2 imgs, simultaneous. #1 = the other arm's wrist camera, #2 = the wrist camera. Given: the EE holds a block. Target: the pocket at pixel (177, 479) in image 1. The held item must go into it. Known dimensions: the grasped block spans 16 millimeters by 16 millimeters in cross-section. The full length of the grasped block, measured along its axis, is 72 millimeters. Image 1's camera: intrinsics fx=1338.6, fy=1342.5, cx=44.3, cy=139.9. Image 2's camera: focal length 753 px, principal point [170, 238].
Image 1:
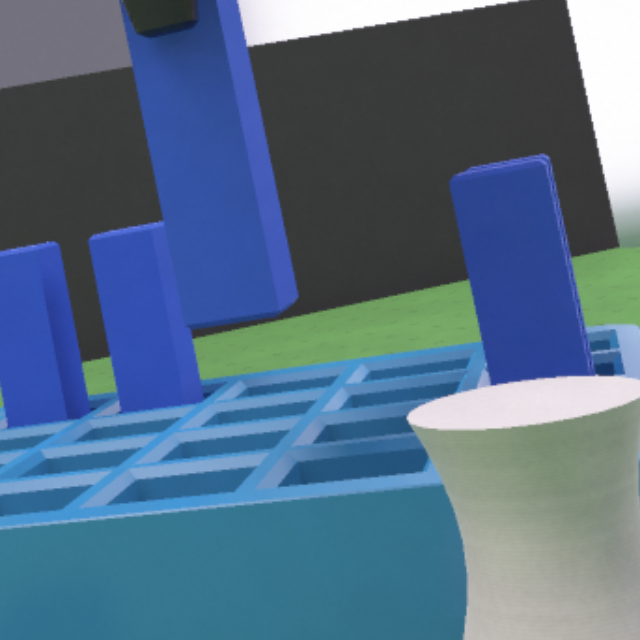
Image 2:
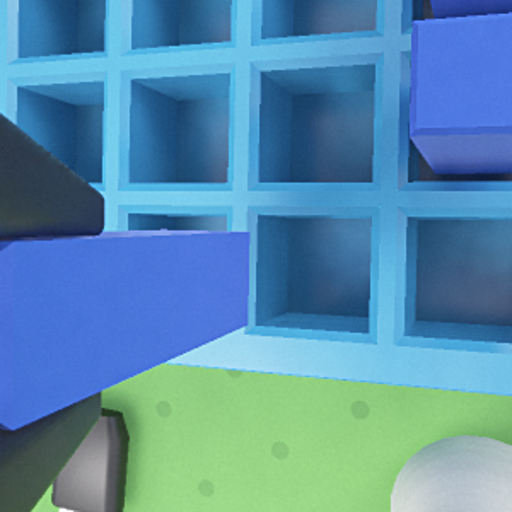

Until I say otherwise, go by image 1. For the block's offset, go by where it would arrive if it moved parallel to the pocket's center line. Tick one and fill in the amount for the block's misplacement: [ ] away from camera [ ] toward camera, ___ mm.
Toward camera, 5 mm
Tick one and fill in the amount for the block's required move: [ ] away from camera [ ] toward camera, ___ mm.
Away from camera, 5 mm
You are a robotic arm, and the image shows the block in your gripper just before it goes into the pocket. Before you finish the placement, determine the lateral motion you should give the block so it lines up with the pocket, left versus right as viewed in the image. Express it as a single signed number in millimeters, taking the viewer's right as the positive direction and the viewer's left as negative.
-16 mm
